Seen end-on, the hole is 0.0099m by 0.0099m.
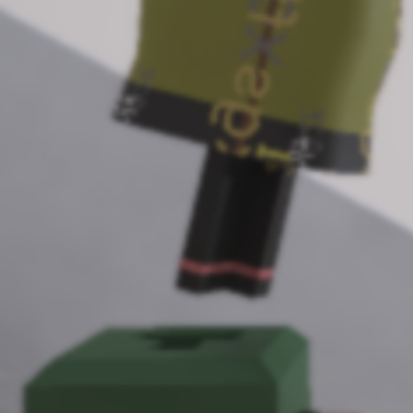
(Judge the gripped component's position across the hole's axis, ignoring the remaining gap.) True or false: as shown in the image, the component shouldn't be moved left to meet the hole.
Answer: False

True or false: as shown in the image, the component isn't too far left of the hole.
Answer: True

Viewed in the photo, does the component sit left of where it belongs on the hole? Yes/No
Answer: No

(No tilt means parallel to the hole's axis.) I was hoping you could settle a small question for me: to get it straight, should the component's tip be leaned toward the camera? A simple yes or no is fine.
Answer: Yes

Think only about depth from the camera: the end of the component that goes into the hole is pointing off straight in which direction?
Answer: Away from the camera

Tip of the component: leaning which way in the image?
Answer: Left

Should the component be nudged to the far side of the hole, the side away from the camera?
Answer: Yes
